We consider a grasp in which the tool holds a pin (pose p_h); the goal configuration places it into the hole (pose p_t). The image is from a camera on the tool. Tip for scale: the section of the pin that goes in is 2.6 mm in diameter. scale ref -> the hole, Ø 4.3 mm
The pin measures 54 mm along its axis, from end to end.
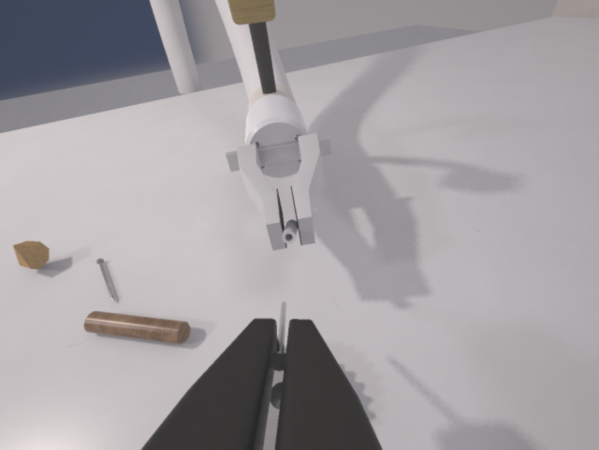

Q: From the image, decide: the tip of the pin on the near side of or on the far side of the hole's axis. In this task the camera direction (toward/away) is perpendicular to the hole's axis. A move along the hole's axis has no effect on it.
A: Far side
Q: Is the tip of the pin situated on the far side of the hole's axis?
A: Yes
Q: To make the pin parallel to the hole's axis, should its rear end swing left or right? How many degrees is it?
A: 1.8 degrees left
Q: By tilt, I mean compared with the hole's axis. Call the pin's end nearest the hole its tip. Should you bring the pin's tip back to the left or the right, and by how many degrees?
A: The right, 1.8°
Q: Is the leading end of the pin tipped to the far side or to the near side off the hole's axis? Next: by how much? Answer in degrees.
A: 10.9 degrees to the far side
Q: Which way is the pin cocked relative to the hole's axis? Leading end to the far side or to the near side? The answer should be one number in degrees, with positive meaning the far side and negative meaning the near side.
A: 10.9
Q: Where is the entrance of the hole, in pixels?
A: (288, 237)
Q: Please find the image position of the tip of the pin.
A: (284, 301)
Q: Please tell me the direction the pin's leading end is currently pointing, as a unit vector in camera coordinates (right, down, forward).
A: [-0.03, -0.07, 1.00]
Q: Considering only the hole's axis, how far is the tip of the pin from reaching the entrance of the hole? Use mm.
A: 20.6 mm
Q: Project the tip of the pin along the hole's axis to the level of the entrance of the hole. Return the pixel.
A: (287, 283)
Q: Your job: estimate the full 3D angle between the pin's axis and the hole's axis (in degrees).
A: 11.0
